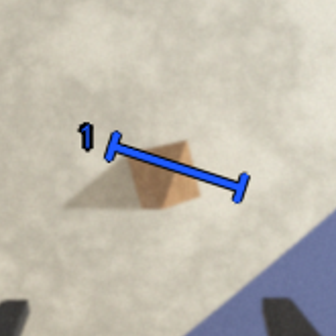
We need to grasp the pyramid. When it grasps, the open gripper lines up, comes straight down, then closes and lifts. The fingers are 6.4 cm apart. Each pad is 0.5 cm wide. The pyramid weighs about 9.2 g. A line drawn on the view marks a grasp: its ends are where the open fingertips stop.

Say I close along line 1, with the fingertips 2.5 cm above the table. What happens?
The fingers miss it, and close on air.
